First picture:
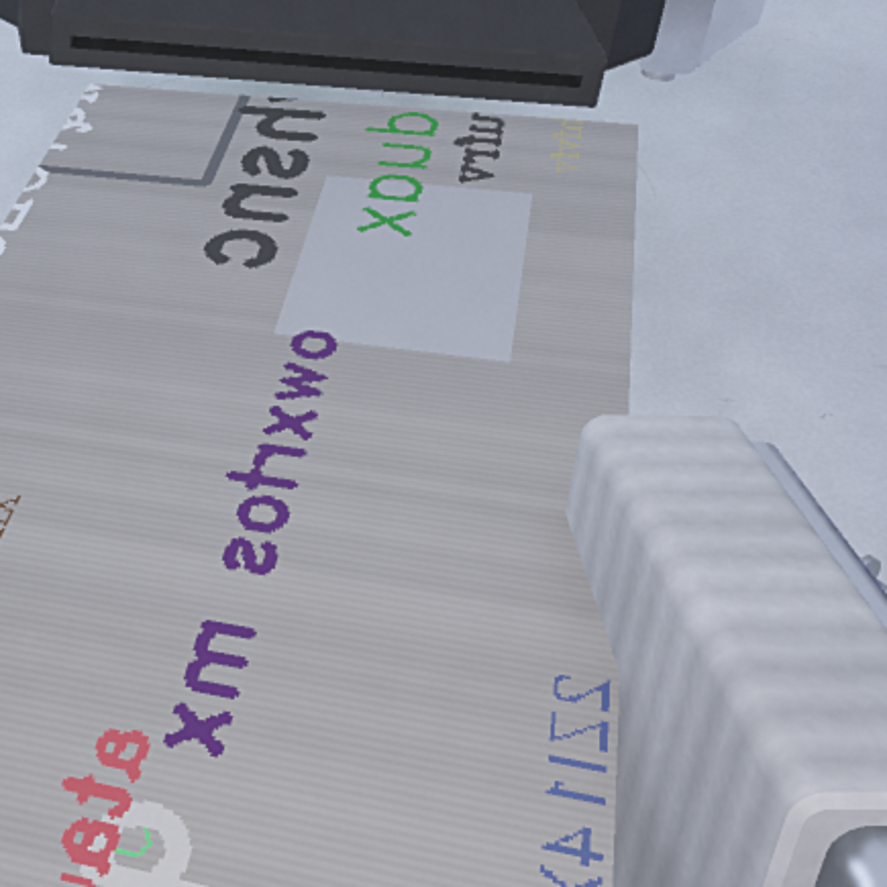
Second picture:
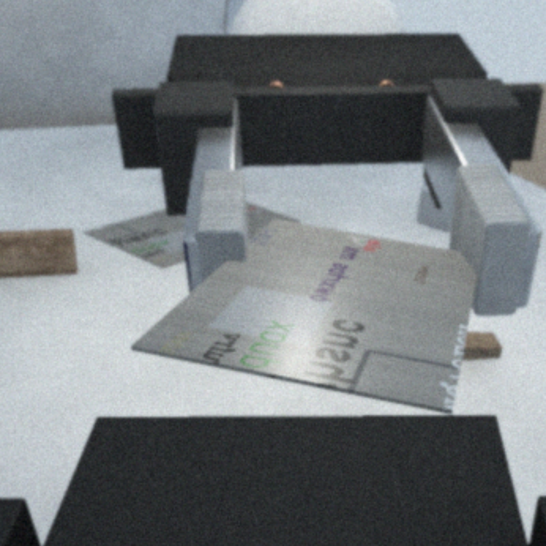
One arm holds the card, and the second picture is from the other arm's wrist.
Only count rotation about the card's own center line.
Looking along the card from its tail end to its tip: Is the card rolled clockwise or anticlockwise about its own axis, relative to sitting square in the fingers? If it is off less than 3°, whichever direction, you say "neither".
Anticlockwise

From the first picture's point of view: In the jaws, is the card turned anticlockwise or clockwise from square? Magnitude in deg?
Anticlockwise, 7°
